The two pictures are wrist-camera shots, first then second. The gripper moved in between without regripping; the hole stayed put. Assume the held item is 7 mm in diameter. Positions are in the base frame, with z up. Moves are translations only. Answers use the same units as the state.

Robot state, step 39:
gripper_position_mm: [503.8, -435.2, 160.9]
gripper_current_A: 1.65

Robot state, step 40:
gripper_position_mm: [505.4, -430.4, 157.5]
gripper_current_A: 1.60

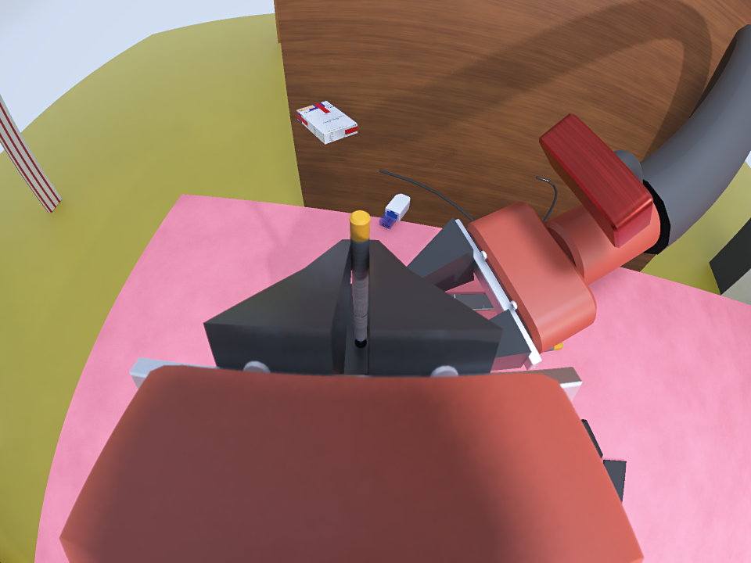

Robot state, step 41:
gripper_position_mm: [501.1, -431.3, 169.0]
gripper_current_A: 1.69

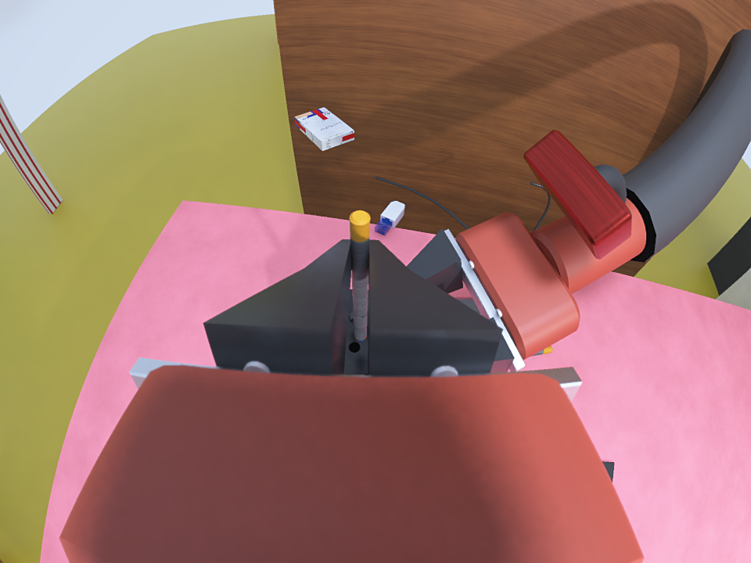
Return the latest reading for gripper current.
1.69 A
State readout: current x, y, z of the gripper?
[501.1, -431.3, 169.0]
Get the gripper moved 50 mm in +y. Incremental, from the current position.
[0.0, 50.0, 0.0]
